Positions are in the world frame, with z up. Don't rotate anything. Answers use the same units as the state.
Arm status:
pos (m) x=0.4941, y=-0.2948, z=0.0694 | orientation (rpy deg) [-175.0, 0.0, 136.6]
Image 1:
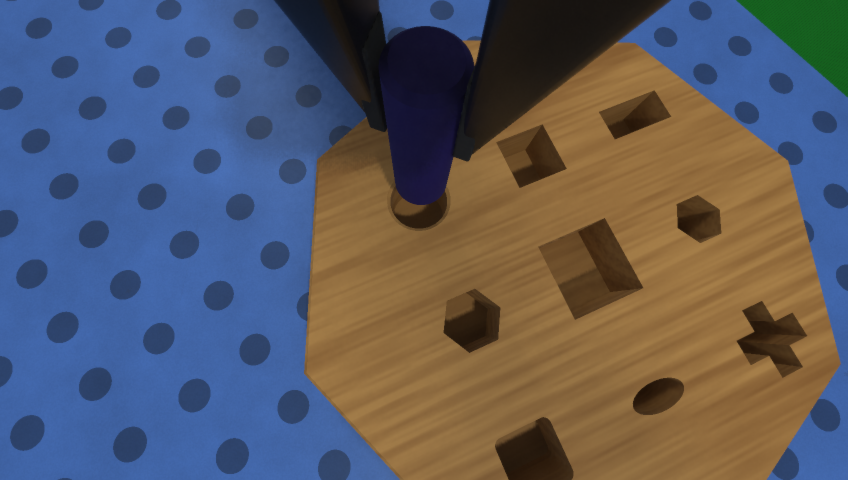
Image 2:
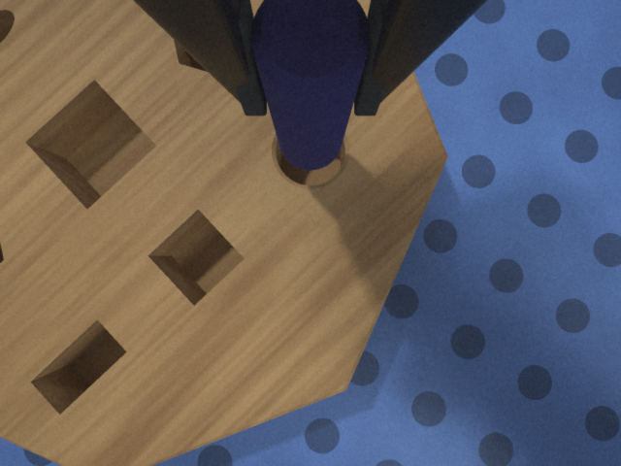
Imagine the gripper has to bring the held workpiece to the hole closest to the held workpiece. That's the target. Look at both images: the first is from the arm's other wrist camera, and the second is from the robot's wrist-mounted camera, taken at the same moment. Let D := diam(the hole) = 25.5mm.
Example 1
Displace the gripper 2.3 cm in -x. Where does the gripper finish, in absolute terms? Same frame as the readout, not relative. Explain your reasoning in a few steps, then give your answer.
Now at x=0.4941, y=-0.2948, z=0.0694
Move by x=-0.0230, y=0.0000, z=0.0000
x: 0.4941 - 0.0230 = 0.4711
y: -0.2948 + 0.0000 = -0.2948
z: 0.0694 + 0.0000 = 0.0694
=> x=0.4711, y=-0.2948, z=0.0694
